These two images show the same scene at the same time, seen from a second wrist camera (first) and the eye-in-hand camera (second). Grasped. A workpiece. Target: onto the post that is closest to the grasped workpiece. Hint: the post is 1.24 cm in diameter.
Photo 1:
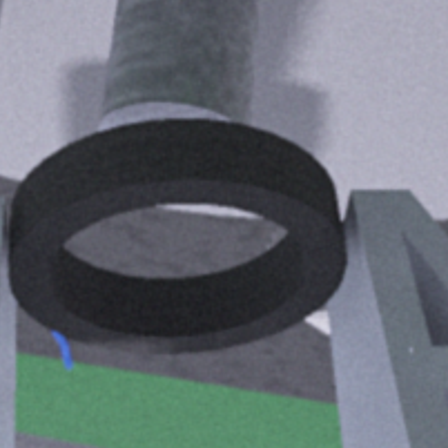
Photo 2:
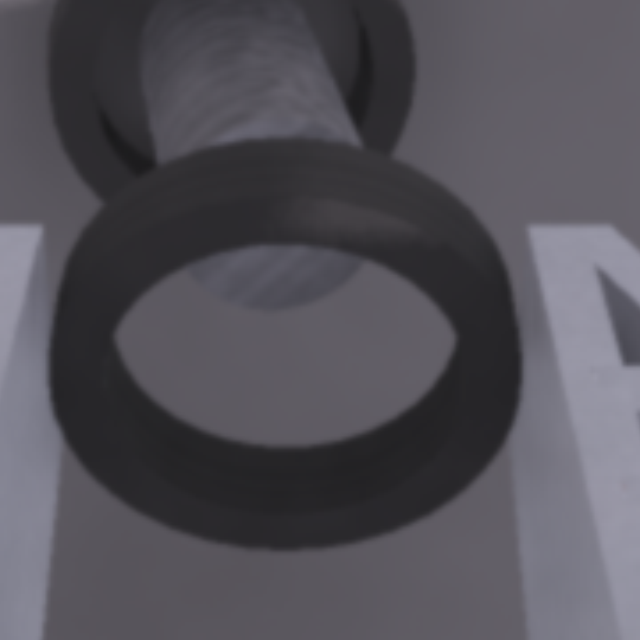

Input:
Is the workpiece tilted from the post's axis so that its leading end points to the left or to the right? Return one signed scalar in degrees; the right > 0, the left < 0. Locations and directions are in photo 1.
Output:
-8

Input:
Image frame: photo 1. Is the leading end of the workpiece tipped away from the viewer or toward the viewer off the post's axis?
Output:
away

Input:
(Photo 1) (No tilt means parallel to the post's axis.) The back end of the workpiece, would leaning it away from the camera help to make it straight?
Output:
Yes

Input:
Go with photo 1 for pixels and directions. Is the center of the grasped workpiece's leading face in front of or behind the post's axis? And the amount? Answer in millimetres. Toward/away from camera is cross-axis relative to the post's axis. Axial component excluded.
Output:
in front, 3 mm

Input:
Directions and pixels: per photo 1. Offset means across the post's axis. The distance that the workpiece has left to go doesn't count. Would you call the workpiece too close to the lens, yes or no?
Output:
Yes

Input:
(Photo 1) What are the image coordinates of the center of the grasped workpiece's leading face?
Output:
[173, 214]

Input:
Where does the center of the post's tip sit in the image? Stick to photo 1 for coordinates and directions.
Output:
[173, 137]

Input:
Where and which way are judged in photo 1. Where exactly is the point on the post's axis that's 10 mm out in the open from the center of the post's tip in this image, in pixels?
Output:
[160, 252]

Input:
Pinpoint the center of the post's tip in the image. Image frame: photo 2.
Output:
[277, 217]

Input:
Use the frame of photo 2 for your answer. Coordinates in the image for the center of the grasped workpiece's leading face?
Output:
[285, 321]

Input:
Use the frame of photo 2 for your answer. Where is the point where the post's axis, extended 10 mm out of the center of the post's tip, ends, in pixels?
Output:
[302, 298]

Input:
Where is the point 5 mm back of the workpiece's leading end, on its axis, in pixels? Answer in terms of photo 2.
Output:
[285, 382]

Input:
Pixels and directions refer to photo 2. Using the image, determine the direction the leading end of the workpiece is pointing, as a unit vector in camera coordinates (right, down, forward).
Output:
[0.00, -0.62, 0.79]

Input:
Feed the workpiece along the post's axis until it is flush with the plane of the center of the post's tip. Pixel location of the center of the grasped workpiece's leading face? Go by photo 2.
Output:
[267, 257]

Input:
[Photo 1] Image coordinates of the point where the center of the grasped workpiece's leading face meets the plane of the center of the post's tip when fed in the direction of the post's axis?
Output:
[182, 124]
